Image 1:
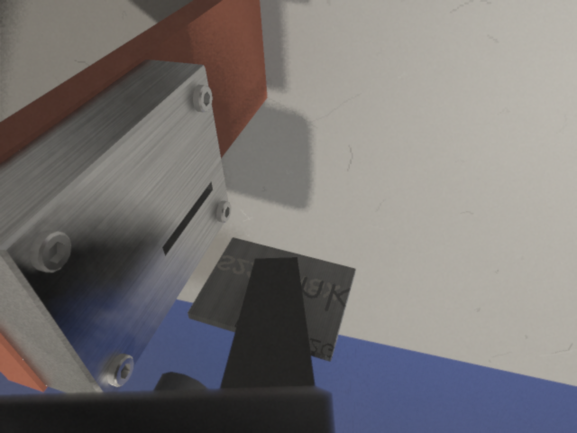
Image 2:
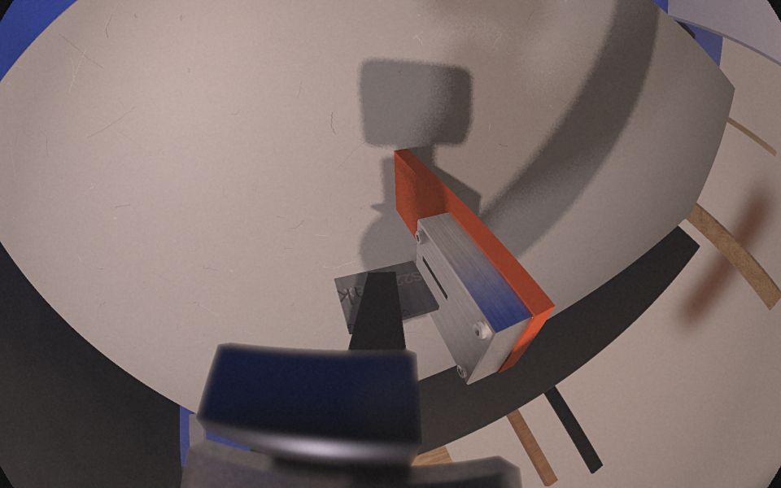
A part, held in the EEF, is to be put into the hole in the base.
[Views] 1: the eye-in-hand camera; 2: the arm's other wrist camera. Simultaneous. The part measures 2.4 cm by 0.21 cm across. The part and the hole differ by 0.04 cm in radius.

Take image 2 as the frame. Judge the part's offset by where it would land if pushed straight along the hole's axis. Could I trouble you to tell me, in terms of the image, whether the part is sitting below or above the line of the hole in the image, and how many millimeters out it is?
Below, 2 mm
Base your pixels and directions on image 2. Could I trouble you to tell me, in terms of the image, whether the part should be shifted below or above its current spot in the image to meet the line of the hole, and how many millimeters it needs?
Above, 2 mm
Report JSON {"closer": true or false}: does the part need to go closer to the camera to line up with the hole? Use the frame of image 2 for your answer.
{"closer": false}
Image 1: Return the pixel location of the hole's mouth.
(190, 215)
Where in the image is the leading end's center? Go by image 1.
(211, 274)
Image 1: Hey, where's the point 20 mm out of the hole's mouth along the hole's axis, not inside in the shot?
(267, 231)
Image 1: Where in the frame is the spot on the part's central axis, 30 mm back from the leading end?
(335, 309)
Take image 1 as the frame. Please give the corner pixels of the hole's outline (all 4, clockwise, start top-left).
(211, 181), (213, 189), (165, 256), (162, 247)
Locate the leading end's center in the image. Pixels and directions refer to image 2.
(425, 283)
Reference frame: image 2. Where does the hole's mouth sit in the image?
(434, 276)
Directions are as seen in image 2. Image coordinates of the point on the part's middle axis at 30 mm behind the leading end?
(346, 303)
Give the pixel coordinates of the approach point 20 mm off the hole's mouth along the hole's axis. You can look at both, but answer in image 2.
(389, 290)
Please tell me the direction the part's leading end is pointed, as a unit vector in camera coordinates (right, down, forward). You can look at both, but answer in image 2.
[0.94, -0.20, 0.26]
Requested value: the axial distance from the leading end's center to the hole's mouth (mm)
8 mm
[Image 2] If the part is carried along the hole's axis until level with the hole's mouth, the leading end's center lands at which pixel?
(445, 277)
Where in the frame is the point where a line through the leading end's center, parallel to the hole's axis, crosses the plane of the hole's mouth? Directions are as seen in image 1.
(179, 267)
